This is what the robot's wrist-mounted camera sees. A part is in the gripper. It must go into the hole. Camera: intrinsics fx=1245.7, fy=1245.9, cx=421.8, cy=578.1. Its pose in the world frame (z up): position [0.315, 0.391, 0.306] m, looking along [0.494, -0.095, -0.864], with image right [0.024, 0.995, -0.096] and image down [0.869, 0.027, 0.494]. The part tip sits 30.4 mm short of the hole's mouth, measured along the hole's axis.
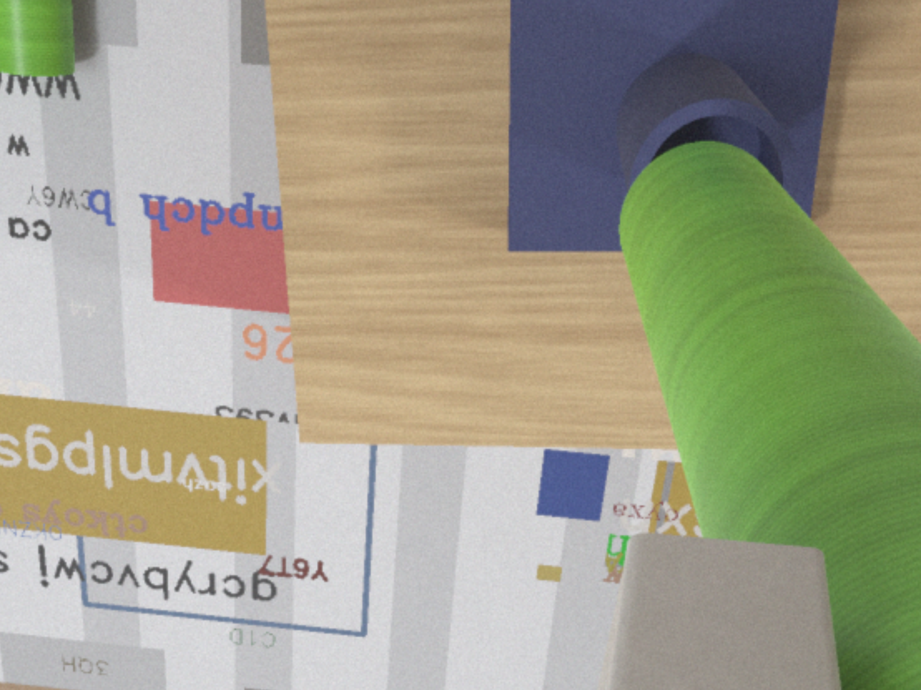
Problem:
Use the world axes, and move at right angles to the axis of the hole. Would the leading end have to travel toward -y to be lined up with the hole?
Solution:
no
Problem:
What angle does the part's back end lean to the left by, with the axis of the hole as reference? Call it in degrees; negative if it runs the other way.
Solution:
-1
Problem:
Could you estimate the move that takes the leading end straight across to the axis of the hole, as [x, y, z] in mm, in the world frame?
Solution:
[2.3, 4.9, 0.0]
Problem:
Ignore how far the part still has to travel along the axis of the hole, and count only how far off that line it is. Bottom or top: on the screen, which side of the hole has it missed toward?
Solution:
top
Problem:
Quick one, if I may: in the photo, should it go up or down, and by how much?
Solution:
Down, 2.2 mm
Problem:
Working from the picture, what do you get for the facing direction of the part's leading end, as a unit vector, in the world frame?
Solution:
[0.02, -0.03, -1.00]
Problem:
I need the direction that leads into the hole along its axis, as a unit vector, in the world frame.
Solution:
[0.00, 0.00, -1.00]
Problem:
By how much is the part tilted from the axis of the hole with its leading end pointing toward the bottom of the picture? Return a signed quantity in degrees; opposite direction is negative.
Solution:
1
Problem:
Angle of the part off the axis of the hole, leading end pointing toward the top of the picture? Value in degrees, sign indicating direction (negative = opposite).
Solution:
-1
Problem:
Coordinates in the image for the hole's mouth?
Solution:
(713, 186)
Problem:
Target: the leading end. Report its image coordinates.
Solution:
(699, 224)
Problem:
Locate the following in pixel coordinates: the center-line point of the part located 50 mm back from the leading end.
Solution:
(776, 367)
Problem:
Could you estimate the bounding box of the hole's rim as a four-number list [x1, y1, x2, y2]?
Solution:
[644, 115, 783, 253]
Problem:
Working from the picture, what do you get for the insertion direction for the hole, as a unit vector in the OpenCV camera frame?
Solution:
[0.10, -0.49, 0.86]
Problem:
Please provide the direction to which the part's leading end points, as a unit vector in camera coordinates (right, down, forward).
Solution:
[0.07, -0.48, 0.87]
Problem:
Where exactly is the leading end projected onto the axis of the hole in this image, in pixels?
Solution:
(740, 244)
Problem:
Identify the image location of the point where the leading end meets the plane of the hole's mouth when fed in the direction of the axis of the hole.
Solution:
(678, 169)
